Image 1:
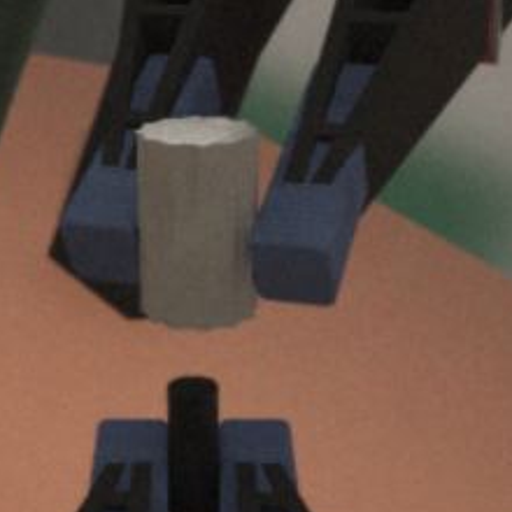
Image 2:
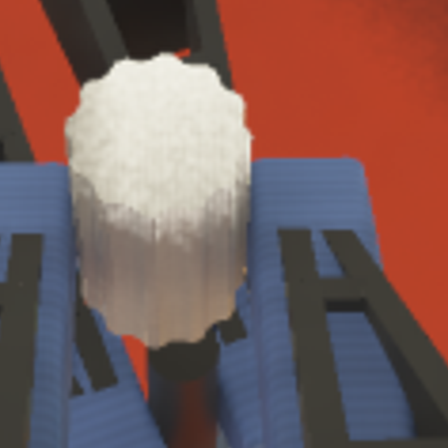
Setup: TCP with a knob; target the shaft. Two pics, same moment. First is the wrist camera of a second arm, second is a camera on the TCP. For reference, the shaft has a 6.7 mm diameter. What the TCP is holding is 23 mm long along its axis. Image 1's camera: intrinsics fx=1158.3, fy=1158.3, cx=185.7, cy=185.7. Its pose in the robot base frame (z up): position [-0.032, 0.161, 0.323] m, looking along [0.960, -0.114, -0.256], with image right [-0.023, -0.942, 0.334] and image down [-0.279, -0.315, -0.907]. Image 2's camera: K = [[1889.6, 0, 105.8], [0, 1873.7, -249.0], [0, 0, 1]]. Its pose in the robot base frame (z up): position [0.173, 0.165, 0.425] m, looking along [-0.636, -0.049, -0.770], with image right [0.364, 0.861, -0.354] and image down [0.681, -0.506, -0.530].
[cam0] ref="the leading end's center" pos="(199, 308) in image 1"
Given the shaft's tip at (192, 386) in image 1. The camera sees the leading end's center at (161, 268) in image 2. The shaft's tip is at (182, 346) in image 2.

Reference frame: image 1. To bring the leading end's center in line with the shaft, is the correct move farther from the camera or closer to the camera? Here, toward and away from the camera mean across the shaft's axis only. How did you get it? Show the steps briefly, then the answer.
Image 1: leading end at (199, 308), shaft at (192, 386)
Image 2: leading end at (161, 268), shaft at (182, 346)
Let g be the gap along the axis, d the offset away from image 1's camera, and s the offset to the right in image 1
s ≈ 1.0 mm
In image 1 it looks 9.6 mm out along the axis: 0.9 g + 0.44 d = 9.6
In image 2 it looks 6.5 mm out along the axis: 0.42 g - 0.85 d - 0.33 s = 6.5
Solving: g = 11.8 mm, d = -2.2 mm
So: Farther
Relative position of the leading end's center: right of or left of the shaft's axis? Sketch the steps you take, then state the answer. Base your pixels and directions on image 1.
Leading end at (199, 308), shaft at (192, 386)
Gap along the axis ≈ 11.8 mm
Pushed straight on, it lands at (200, 394)
Its miss has a component of 7.8 px right
Scale that way ≈ 7.82 px/mm
Offset = 7.8 / 7.82 = 1.0 mm
So: Right
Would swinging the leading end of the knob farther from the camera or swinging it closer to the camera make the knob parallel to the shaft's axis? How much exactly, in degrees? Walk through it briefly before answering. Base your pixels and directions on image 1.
If it were straight, the knob would be seen about 68° from end-on
It's seen about 68° from end-on
Its rear end leans 68 - 68 = 0°
So: 0 deg
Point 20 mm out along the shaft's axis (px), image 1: (190, 239)
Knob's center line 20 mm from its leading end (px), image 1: (197, 152)
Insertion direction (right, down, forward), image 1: [0.01, 0.96, 0.28]
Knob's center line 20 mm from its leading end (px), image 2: (158, 150)
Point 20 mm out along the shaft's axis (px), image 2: (181, 241)
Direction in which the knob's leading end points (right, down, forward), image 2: [0.04, 0.67, 0.74]
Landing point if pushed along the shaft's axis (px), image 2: (163, 328)
